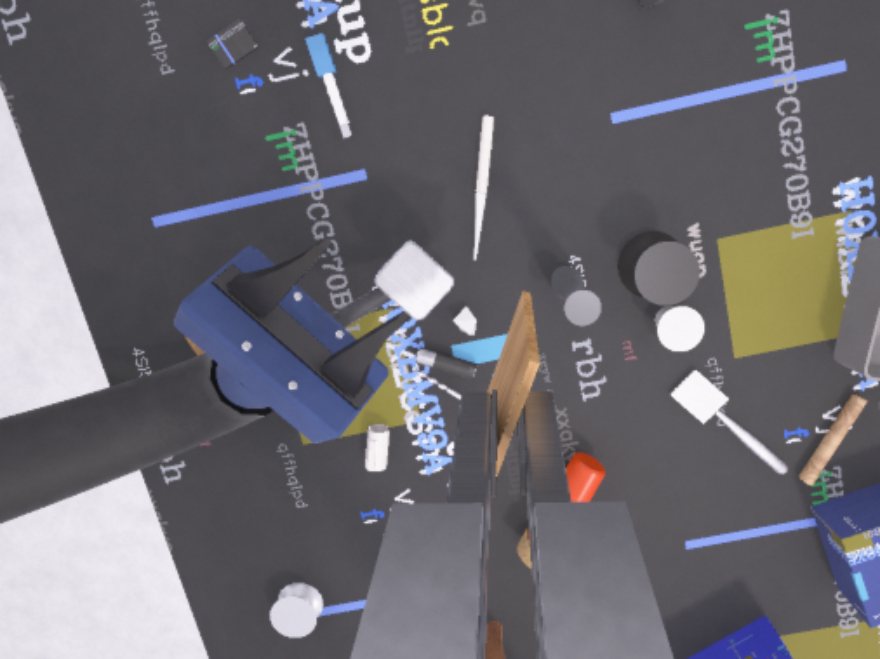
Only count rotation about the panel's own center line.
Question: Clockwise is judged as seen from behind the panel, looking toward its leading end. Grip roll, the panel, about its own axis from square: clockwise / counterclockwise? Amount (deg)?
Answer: 19° clockwise

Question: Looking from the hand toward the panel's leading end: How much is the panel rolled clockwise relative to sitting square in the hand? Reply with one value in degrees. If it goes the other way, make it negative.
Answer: 19

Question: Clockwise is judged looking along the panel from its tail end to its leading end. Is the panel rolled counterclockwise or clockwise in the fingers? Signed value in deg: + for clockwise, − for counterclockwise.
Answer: 19

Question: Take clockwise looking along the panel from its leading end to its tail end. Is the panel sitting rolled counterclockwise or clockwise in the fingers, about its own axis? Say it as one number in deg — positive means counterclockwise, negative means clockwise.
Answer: 19
